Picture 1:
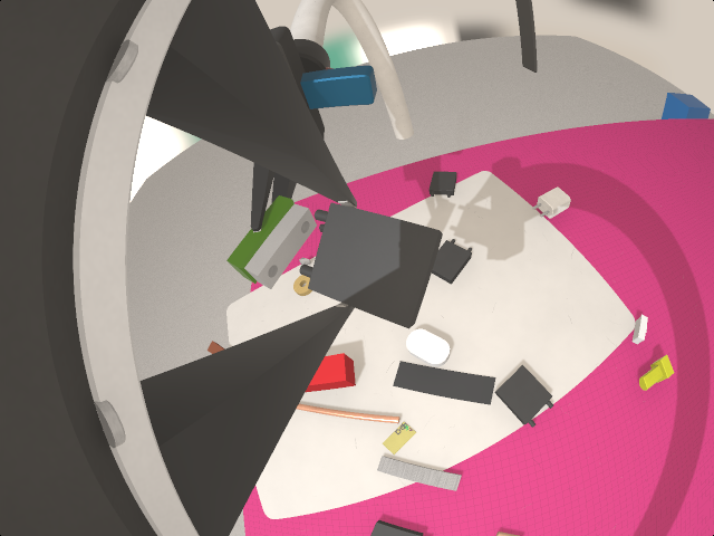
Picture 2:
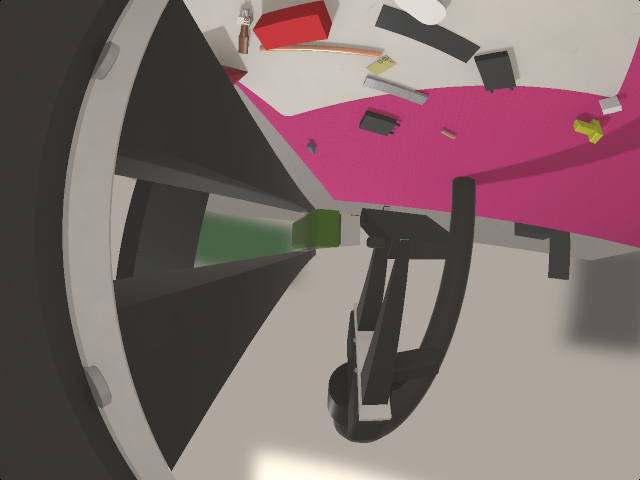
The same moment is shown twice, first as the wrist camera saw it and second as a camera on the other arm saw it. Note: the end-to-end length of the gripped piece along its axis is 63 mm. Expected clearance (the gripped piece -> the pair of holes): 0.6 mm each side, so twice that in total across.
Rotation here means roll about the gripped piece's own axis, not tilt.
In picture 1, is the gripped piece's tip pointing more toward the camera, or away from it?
Away

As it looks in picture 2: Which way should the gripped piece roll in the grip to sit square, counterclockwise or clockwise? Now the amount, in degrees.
1° clockwise
